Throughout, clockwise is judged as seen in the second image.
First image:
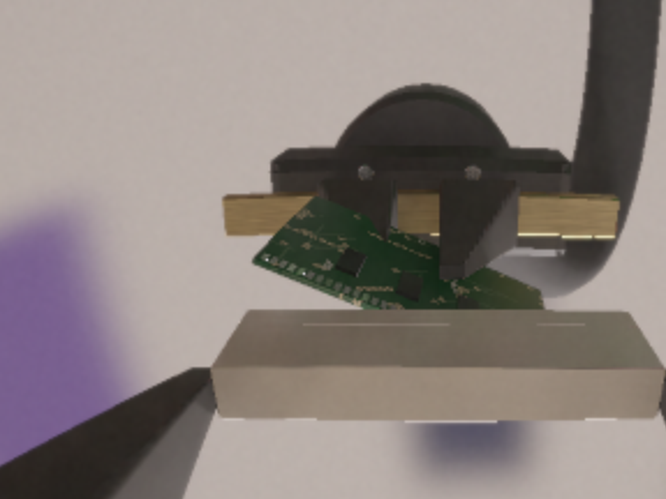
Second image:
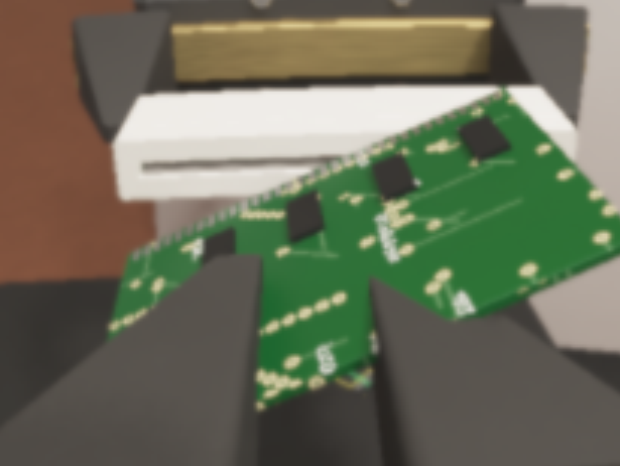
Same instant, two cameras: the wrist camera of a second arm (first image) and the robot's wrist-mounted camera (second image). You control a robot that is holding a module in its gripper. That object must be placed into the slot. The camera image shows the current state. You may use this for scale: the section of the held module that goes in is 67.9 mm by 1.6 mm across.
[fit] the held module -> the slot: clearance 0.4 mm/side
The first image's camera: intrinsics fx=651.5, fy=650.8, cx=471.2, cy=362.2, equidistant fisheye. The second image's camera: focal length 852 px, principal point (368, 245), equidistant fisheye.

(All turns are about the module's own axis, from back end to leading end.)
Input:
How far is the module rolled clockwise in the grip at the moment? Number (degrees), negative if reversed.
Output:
-23
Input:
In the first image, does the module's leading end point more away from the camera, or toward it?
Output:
Toward
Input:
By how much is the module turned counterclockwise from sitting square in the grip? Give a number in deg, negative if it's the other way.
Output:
23
